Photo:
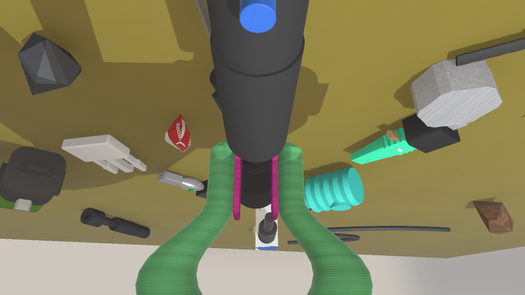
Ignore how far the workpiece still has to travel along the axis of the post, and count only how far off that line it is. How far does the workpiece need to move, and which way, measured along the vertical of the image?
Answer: 5.3 mm toward the top
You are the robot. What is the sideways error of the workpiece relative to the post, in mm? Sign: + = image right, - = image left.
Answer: -8.2 mm
